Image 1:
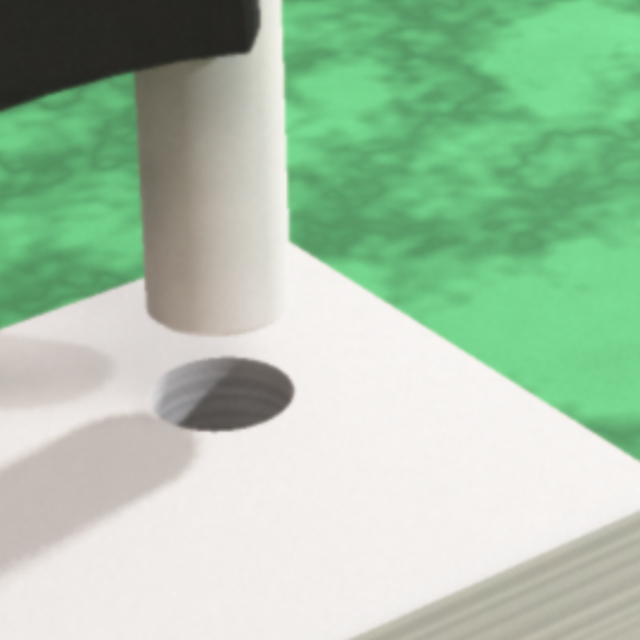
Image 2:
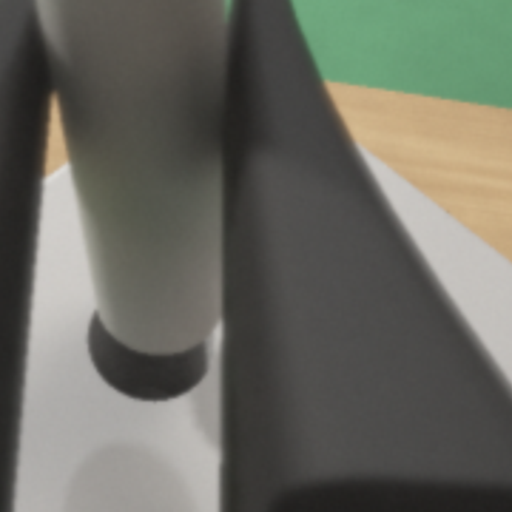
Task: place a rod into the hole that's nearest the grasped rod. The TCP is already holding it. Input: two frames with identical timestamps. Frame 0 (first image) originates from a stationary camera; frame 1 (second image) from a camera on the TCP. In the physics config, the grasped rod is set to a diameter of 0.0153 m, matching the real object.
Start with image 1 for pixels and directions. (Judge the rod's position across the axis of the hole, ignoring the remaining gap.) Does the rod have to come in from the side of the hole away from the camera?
No
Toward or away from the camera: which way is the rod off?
Toward the camera
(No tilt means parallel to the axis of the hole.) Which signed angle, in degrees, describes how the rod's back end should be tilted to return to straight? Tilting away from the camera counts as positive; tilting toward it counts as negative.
-6°
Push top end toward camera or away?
toward
